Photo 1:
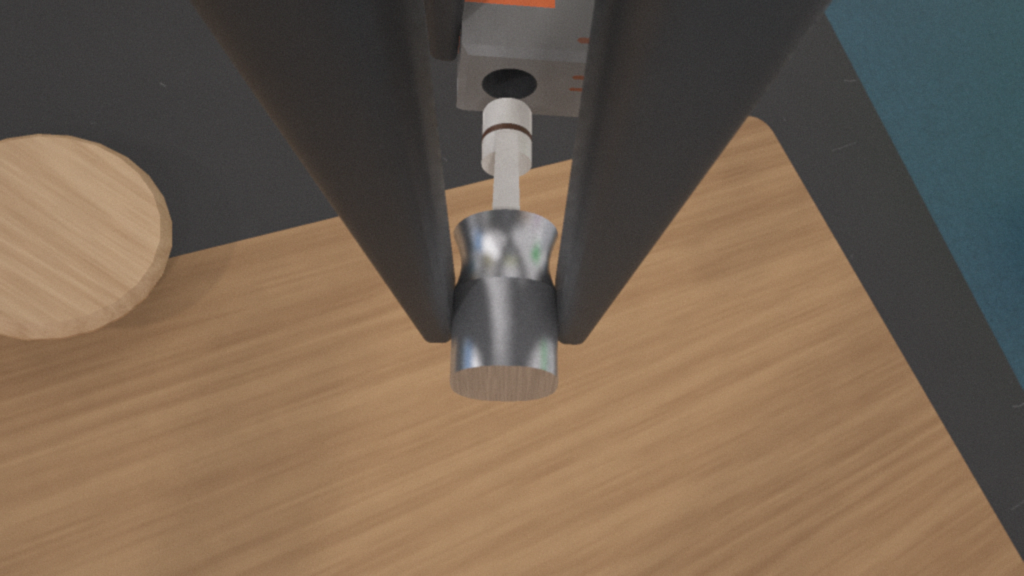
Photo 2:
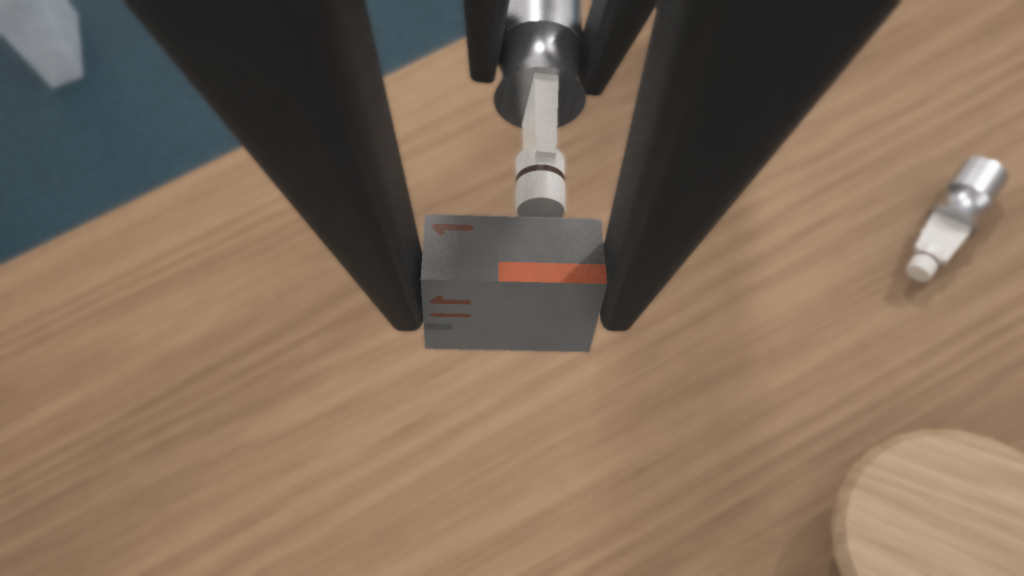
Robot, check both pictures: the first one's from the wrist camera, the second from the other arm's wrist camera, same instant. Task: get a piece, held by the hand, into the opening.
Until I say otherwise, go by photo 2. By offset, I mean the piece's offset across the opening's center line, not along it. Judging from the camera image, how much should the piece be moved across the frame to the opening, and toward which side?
0.8 mm toward the left
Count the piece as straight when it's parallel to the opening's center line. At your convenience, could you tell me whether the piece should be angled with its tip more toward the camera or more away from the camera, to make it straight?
Toward
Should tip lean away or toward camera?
toward
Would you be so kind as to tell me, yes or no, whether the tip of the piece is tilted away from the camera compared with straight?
Yes
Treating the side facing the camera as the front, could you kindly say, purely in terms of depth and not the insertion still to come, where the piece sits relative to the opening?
In front of it
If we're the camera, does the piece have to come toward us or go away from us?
away from us
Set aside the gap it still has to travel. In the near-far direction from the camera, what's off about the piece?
It's too near the camera.
